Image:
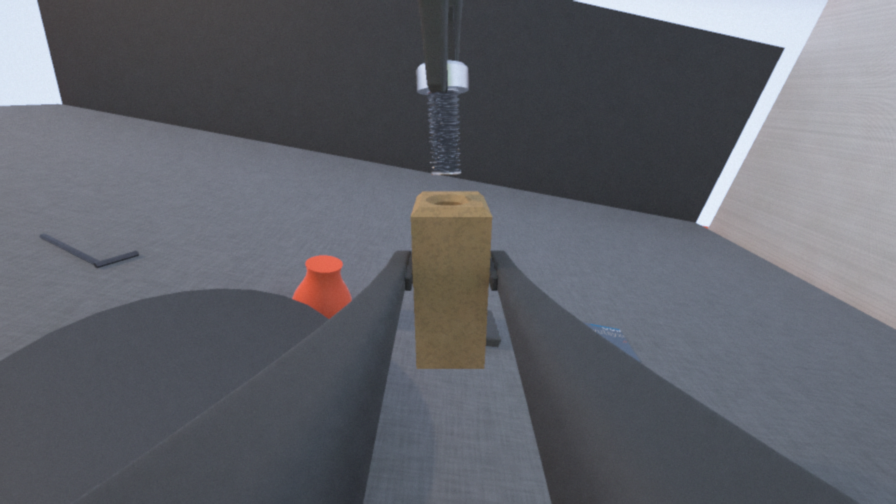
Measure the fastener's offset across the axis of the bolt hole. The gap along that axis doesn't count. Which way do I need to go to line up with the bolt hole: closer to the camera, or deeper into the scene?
Closer to the camera.
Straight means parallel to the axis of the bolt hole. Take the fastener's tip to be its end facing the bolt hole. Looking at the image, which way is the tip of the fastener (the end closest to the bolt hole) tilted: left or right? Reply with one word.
right
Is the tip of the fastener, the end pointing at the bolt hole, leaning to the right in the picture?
Yes
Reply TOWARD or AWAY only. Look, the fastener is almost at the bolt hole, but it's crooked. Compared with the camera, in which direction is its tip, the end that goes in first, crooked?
TOWARD
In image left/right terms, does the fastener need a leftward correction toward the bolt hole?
No
